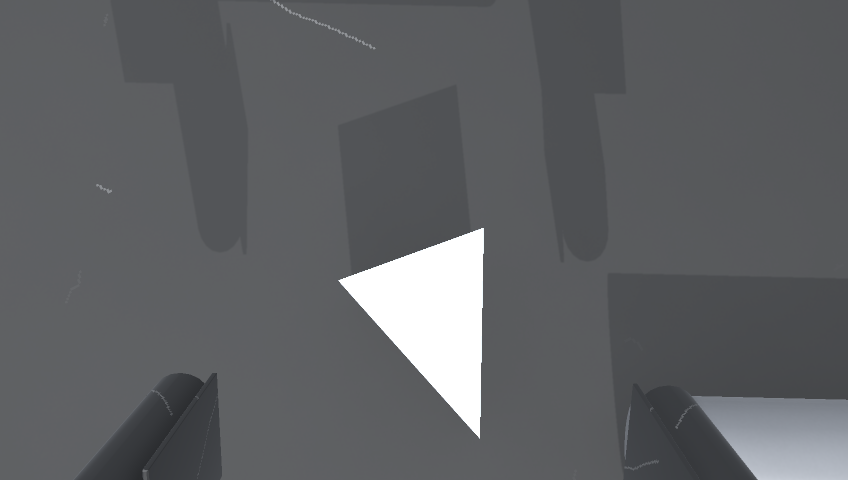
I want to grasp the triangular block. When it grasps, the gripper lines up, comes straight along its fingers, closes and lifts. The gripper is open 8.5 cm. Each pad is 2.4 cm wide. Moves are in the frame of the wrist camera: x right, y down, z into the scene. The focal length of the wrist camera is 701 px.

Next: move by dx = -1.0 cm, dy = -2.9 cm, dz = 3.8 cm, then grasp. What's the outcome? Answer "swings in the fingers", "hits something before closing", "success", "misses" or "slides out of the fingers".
success

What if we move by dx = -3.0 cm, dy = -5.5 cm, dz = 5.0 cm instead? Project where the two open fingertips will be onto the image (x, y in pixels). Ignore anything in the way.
[163, 182] and [466, 190]

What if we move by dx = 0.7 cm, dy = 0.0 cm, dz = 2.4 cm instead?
[275, 399] and [625, 408]

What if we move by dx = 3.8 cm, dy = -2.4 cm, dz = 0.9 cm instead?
[402, 304] and [786, 313]
